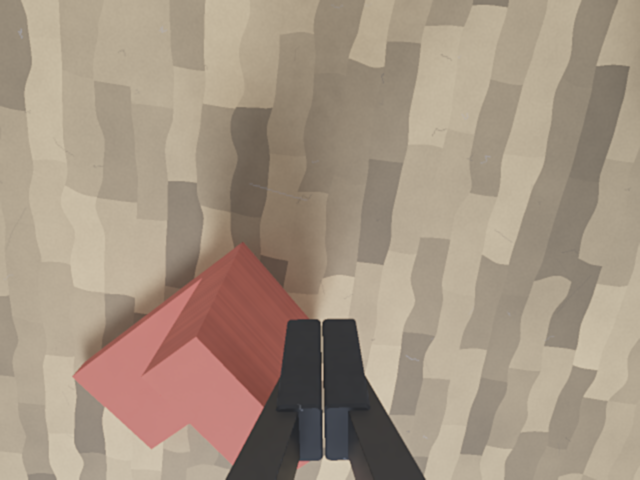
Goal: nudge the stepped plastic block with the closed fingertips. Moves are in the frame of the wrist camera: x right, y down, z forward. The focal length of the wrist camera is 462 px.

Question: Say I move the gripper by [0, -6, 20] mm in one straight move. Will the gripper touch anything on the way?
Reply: No

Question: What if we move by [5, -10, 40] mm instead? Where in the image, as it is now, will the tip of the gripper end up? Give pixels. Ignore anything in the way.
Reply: [335, 287]

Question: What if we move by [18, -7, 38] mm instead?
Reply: [373, 296]
